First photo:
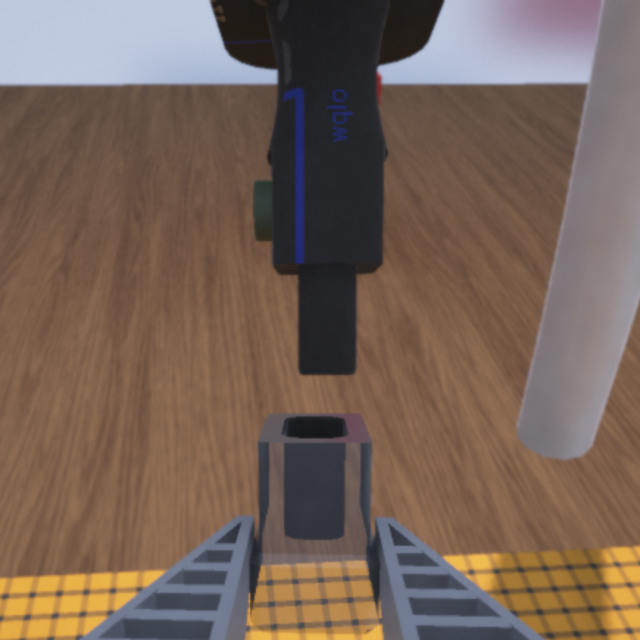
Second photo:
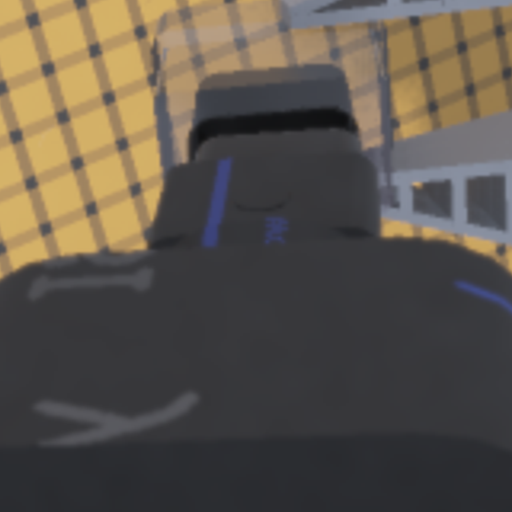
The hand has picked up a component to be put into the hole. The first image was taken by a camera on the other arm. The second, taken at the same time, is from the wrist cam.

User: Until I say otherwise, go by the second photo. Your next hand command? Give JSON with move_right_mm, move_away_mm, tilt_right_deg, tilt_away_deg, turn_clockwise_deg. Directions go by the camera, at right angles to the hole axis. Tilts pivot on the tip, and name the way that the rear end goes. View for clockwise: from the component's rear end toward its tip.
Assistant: {"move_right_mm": -0.7, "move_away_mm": 1.9, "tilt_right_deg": 3, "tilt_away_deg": 0, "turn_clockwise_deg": 0}
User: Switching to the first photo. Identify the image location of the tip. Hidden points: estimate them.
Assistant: (326, 371)
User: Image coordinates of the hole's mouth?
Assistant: (314, 426)
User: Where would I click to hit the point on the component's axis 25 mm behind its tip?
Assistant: (326, 212)
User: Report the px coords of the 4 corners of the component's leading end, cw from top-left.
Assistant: (301, 369), (350, 368), (355, 375), (299, 375)
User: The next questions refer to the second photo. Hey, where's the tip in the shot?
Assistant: (280, 168)
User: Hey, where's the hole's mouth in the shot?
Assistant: (274, 153)
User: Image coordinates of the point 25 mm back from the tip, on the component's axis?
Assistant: (270, 272)
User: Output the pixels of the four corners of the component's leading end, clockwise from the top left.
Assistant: (197, 137), (357, 126), (362, 198), (205, 208)
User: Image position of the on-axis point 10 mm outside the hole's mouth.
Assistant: (274, 188)
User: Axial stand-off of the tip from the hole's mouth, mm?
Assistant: 9.1 mm
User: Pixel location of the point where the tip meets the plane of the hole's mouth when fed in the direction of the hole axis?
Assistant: (279, 137)
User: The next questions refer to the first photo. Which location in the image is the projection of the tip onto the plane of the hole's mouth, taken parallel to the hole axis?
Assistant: (326, 427)
